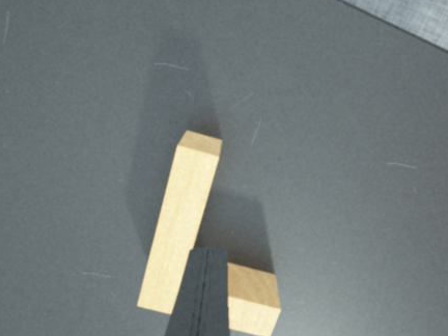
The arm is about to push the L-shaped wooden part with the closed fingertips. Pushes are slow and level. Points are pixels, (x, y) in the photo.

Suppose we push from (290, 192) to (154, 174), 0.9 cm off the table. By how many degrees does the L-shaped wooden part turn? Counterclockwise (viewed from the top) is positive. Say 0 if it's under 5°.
33
